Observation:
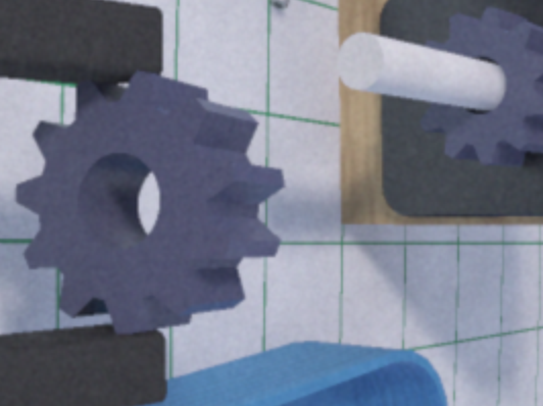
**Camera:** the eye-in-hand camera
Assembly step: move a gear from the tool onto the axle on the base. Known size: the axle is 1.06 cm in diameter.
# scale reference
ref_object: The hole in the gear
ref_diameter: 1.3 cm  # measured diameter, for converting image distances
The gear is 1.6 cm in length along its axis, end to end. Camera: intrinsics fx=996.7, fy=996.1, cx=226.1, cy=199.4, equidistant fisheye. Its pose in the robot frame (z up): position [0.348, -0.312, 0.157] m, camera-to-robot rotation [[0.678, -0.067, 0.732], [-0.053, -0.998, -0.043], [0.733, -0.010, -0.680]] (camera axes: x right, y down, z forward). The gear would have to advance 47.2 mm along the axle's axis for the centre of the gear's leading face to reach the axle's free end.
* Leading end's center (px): [176, 204]
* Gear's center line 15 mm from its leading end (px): [120, 201]
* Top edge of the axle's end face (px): [362, 32]
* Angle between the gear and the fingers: 19°
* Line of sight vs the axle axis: 36°
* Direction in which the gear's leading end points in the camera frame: [0.45, 0.03, 0.89]
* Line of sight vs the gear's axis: 30°
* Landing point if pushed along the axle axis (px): [362, 204]
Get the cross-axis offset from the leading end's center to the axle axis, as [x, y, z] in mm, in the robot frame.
[1.8, 26.3, -0.1]
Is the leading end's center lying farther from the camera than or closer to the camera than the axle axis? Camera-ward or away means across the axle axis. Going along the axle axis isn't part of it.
Closer
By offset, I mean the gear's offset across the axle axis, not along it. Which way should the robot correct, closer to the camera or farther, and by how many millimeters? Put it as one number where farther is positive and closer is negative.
+3 mm
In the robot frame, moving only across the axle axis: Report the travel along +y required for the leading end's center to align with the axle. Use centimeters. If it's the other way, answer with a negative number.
2.6
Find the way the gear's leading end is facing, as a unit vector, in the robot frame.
[0.96, -0.10, -0.27]
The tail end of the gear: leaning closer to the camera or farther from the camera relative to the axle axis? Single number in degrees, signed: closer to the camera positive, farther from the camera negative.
16
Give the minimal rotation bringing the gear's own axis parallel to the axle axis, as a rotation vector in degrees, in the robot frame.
[-1, -16, 2]
